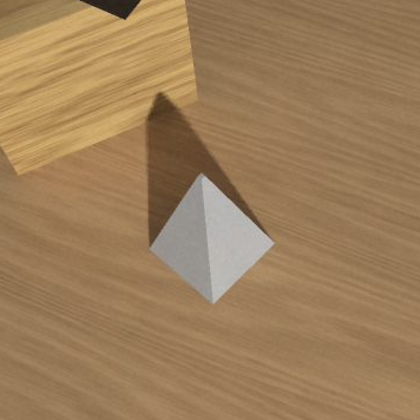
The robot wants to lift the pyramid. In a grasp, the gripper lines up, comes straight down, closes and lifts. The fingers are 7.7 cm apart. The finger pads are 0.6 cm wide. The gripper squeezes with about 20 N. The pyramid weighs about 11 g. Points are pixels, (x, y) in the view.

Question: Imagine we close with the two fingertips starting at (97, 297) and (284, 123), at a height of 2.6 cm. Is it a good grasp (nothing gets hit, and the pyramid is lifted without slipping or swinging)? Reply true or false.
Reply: true
